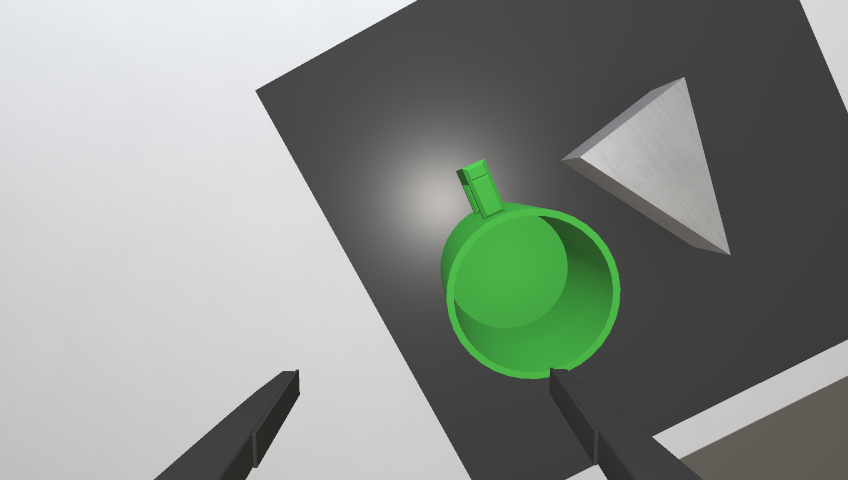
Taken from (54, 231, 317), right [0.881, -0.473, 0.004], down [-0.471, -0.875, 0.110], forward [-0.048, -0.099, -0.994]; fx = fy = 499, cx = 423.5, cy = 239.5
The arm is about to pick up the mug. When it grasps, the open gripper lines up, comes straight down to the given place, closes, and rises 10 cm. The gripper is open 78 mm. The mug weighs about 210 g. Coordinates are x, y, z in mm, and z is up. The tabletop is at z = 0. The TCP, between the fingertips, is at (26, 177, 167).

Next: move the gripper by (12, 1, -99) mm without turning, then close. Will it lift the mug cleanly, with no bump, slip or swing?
Yes

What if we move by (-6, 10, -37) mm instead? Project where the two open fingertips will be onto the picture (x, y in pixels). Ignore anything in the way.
(296, 330) and (499, 329)

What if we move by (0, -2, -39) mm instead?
(326, 346) and (526, 344)

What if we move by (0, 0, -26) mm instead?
(317, 353) and (531, 352)

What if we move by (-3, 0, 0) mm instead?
(292, 385) and (542, 383)

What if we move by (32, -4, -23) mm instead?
(399, 325) and (618, 324)

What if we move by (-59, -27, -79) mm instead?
(261, 421) and (424, 420)
